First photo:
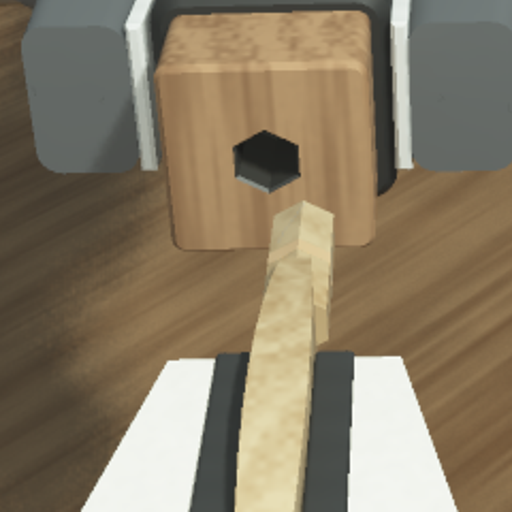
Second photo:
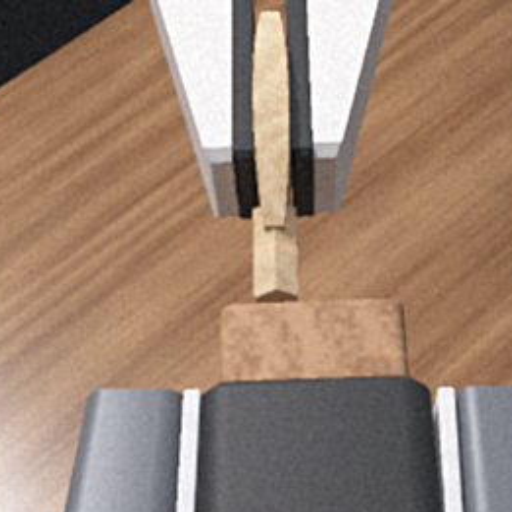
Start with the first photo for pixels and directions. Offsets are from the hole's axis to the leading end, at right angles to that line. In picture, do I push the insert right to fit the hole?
No
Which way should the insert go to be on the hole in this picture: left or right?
left
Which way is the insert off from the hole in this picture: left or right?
right
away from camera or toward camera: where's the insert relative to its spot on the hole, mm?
away from camera, 0.7 mm
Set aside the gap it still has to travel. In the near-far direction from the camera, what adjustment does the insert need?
Move it nearer the camera.
